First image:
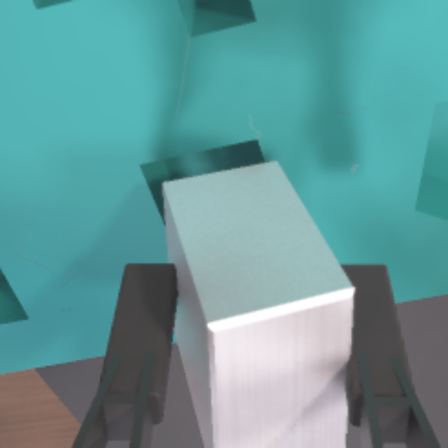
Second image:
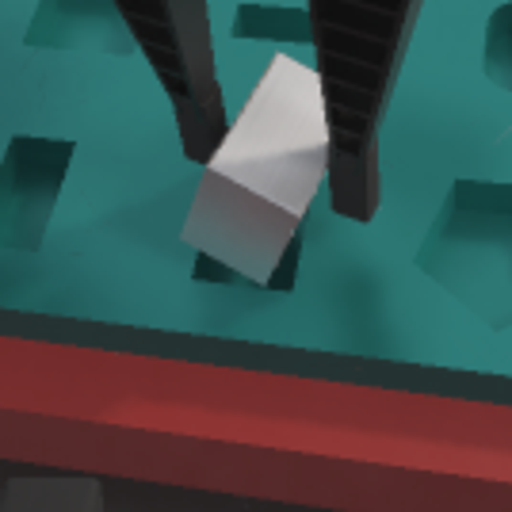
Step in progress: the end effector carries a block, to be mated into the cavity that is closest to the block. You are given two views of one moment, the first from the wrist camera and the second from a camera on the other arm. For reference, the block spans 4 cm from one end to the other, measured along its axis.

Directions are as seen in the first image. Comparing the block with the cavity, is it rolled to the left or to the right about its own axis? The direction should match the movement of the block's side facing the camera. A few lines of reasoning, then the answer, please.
Across its leading end, its midline runs from (170, 254) to (272, 232)
Matched to the cavity, that would run from (173, 265) to (270, 221)
So it's rolled about 15° to the right
So: right
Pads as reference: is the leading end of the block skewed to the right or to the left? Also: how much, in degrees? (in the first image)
left, 18°
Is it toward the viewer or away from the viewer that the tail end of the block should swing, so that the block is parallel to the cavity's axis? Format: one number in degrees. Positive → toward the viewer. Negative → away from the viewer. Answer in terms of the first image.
-5
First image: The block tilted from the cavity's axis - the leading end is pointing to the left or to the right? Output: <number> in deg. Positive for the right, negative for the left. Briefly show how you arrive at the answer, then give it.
Leading end at (222, 243)
30 mm back along its center line: (265, 350)
If it were straight, that would be at (215, 364)
The difference has a component of 49.1 px to the right
At about 5.47 px/mm, that's 49.1 / 5.47 = 9.0 mm
Its tail end leans asin(9.0 / 30) = 17° that way, so its leading end points to the left
So: -17
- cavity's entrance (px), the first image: (223, 222)
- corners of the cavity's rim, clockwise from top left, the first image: (139, 164), (257, 138), (301, 274), (194, 295)
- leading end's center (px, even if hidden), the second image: (254, 206)
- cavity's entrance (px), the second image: (256, 218)
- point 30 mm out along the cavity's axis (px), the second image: (245, 155)
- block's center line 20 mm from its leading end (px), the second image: (271, 169)
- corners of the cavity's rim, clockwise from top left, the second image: (223, 150), (318, 160), (292, 292), (190, 279)
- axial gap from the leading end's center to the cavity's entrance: 6.5 mm
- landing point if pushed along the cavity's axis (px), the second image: (256, 218)
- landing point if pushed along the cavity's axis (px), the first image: (223, 222)
